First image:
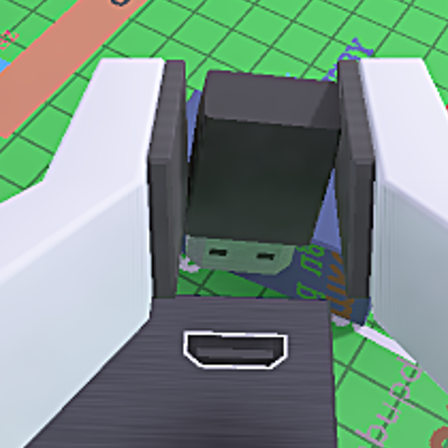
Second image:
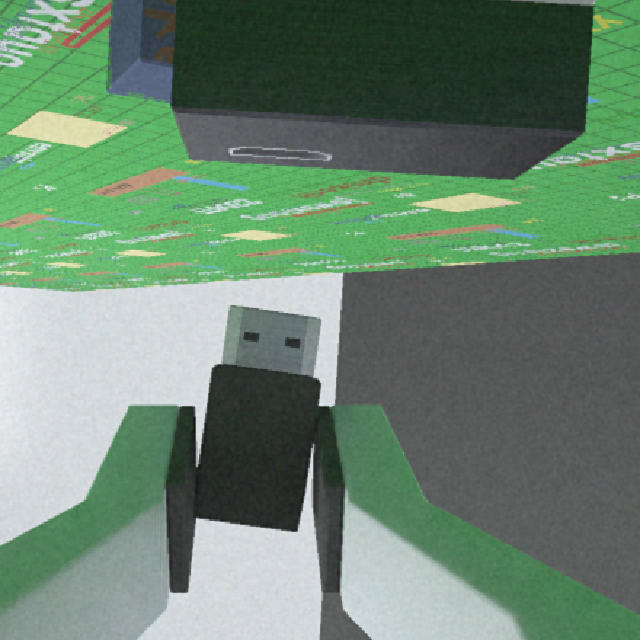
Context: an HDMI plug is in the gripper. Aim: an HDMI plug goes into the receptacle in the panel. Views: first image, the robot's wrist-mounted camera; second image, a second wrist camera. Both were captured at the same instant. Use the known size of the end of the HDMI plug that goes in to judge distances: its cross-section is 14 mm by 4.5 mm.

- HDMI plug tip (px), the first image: [237, 258]
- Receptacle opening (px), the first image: [235, 350]
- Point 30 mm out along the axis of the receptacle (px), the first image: [246, 230]
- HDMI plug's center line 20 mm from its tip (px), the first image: [259, 164]
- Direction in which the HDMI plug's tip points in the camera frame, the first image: [-0.14, 0.71, 0.69]
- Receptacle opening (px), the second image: [280, 153]
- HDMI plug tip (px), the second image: [275, 311]
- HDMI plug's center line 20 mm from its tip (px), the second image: [256, 443]
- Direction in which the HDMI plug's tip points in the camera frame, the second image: [0.14, -0.99, -0.03]
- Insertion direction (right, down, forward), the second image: [0.06, -1.00, -0.04]
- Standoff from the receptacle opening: 24 mm
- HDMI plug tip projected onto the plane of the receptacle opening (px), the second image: [285, 153]
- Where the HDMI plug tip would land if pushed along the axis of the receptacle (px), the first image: [230, 350]
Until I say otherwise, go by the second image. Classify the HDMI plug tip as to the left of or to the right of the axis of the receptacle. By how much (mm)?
1 mm right
